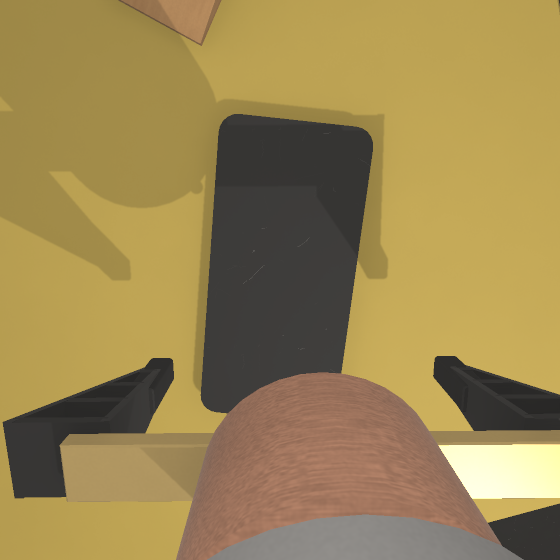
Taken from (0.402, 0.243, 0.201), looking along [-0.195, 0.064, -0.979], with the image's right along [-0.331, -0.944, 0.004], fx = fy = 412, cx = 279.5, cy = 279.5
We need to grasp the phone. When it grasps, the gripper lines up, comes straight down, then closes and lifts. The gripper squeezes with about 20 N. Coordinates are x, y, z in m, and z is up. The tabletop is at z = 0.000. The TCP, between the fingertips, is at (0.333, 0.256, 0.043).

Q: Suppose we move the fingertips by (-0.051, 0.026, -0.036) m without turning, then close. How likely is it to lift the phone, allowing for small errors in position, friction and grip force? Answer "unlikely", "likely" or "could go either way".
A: unlikely
